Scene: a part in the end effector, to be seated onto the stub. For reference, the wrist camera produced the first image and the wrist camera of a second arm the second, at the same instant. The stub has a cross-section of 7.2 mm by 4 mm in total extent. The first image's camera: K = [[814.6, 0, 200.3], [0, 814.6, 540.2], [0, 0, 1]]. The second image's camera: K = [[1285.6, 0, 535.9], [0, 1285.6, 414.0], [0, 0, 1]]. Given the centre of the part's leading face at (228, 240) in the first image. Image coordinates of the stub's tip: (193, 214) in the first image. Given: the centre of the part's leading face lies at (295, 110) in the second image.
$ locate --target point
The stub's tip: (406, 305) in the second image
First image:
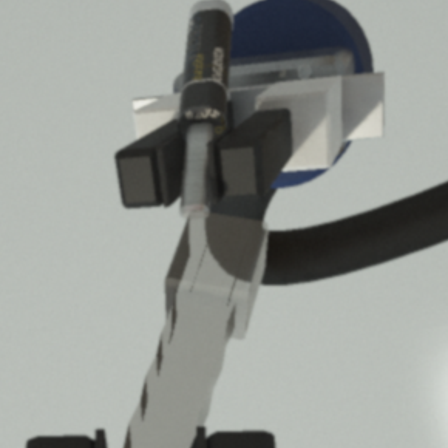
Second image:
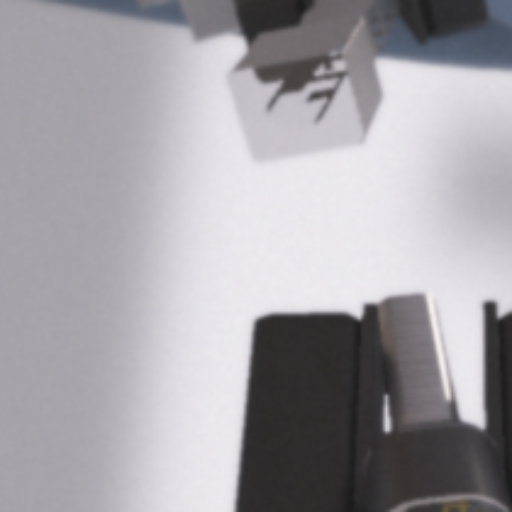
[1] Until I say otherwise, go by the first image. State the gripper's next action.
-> Tilt the part's tail end 10° right, pivoting on its leading end. Twist it 9° counterclockwise, as seen from its tail end. Move the part 8 mm left and 17 mm farther from the camera. Then guide it straight on.
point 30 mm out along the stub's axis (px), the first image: (186, 303)
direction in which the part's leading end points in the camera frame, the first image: [0.23, -0.85, 0.48]
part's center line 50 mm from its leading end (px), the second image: (353, 15)
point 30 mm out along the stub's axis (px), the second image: (391, 213)
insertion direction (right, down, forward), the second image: [0.16, 0.50, -0.85]
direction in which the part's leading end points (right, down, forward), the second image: [-0.03, 0.51, -0.86]
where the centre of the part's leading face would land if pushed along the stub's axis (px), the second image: (294, 190)
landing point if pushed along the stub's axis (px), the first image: (232, 150)

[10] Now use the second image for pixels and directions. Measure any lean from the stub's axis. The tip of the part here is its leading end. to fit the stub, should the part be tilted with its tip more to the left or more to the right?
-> right

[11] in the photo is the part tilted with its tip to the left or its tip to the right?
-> left
